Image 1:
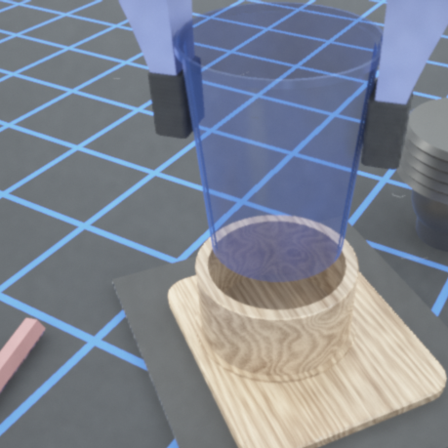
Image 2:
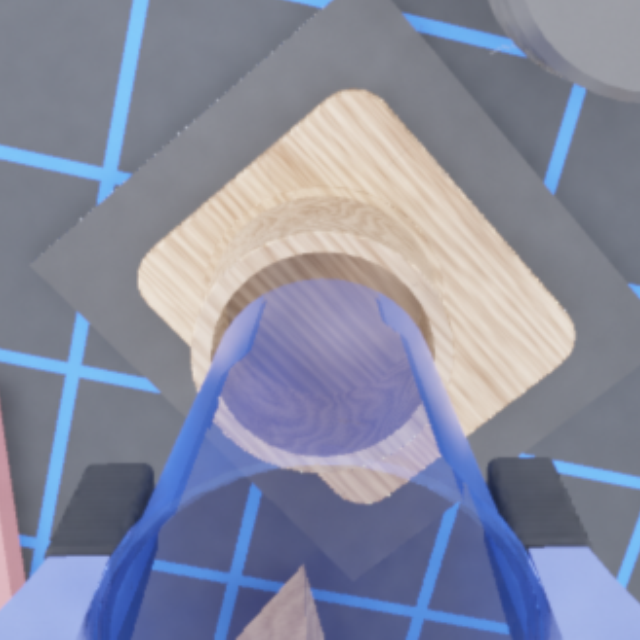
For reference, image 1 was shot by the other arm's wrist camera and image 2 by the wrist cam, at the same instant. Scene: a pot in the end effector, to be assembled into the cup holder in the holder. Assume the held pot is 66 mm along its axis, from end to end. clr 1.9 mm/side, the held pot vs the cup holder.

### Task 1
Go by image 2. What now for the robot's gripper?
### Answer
It's lined up and straight, so slide it straight in.
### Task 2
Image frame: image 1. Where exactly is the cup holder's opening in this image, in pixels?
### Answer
(276, 261)
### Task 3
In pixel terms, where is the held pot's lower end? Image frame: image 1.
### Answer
(277, 238)
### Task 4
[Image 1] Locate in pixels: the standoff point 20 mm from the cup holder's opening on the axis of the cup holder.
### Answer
(277, 214)
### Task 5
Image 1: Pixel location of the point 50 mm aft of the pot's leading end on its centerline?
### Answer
(279, 95)
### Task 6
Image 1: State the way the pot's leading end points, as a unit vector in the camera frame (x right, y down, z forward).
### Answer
[0.00, 0.74, 0.67]
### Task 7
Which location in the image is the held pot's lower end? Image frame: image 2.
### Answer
(323, 381)
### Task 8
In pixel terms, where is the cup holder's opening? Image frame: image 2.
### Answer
(323, 357)
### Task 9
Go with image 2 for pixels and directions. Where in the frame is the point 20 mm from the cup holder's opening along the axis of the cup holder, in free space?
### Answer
(322, 407)
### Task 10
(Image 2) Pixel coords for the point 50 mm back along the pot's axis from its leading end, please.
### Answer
(321, 563)
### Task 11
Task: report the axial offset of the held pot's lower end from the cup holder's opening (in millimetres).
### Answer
10.2 mm
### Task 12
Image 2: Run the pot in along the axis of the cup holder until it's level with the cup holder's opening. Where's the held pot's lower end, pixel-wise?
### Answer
(323, 357)
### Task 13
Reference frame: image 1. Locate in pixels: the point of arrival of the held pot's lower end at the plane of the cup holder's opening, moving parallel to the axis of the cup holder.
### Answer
(276, 261)
